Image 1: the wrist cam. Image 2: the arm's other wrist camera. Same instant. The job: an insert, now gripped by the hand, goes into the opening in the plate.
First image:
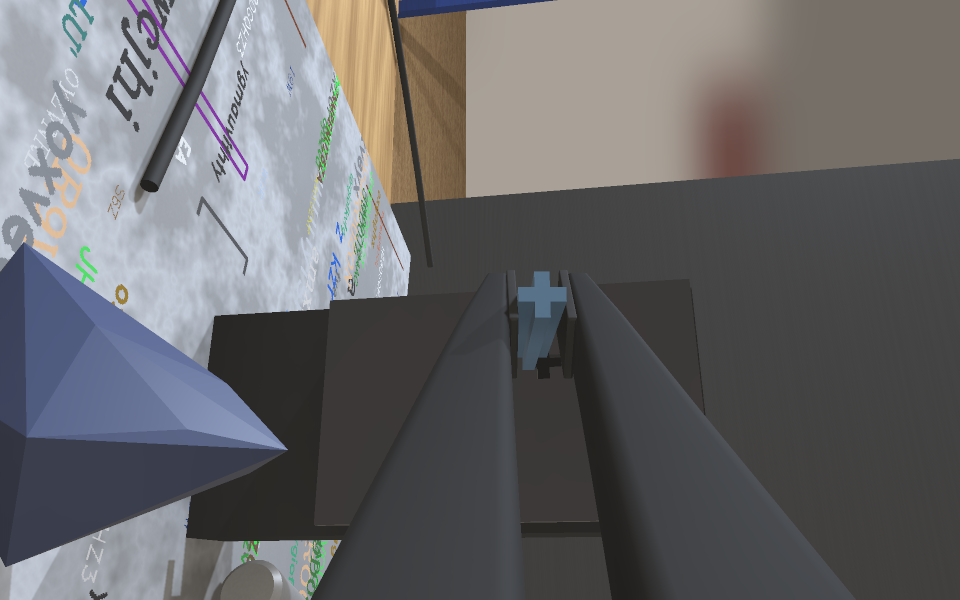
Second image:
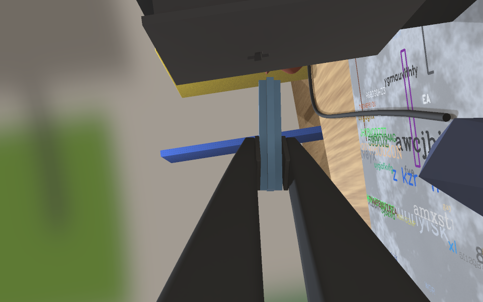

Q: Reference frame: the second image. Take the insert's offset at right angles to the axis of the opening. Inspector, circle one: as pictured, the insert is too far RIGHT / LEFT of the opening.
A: Right
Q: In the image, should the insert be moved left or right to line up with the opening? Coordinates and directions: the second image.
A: Left
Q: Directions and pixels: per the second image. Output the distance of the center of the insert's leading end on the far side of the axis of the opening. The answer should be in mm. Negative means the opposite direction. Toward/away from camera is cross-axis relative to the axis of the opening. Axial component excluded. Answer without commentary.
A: -0.5
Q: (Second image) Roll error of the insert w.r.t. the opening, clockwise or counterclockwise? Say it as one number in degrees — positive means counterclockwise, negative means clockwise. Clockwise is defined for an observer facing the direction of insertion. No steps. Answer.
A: 0
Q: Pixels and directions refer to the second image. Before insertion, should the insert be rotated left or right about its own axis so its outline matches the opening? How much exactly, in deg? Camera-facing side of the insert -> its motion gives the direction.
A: 0°
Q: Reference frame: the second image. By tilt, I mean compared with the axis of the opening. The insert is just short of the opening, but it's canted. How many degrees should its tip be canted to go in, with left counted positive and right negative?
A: +8°
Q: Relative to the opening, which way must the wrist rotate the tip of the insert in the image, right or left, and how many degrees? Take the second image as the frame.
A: Left, 8 degrees
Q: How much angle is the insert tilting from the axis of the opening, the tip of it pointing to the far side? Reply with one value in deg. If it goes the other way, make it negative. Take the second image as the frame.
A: 4
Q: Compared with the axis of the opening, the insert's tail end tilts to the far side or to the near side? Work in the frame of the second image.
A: near side
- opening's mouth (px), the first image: [542, 361]
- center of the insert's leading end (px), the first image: [528, 351]
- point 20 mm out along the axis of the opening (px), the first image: [535, 335]
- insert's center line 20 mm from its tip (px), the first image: [533, 328]
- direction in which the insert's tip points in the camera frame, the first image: [0.00, 0.30, 0.95]
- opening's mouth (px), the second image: [258, 56]
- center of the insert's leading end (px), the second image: [269, 81]
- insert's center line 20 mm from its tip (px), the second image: [270, 131]
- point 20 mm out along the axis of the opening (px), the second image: [266, 105]
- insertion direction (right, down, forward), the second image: [-0.15, -0.98, 0.14]
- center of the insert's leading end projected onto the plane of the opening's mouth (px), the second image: [264, 54]
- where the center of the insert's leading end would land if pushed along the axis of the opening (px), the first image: [532, 364]
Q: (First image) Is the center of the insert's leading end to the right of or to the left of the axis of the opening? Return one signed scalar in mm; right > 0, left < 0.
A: -2.6
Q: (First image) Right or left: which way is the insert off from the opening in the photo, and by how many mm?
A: Left, 2.6 mm
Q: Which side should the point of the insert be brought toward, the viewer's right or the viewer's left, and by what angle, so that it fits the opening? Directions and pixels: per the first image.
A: The viewer's right, 8°
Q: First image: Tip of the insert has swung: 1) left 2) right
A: 1
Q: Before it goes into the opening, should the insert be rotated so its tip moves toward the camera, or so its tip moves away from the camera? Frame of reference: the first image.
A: It should be rotated so its tip moves toward the camera.
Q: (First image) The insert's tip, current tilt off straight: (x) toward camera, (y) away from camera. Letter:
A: y
